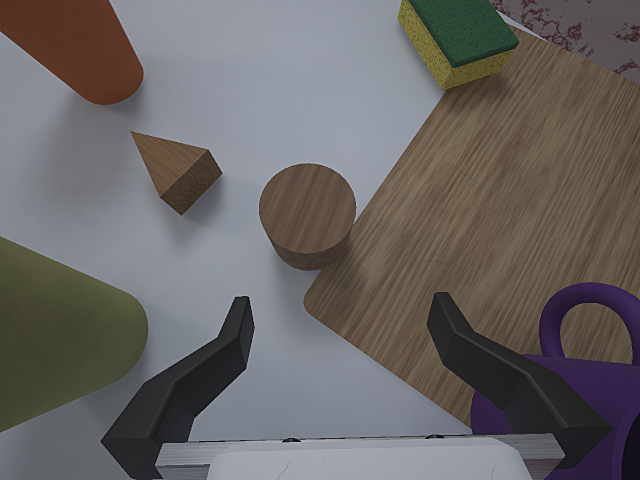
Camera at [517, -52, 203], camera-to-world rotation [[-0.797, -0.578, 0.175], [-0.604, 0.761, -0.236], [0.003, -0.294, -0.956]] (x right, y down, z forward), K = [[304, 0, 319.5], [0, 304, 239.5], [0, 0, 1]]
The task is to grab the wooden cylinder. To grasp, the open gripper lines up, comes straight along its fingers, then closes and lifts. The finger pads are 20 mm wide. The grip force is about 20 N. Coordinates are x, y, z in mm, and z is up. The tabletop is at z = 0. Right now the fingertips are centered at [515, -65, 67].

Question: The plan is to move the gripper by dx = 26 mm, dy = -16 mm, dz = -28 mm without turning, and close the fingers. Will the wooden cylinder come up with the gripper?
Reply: No

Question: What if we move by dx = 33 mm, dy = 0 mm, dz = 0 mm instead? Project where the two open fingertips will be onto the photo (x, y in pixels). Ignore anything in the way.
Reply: [197, 268] and [368, 265]

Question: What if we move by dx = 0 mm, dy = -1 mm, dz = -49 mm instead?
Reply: [271, 316] and [402, 313]

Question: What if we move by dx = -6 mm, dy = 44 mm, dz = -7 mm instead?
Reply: [198, 409] and [382, 405]

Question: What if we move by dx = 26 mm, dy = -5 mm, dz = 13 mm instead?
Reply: [205, 262] and [393, 258]
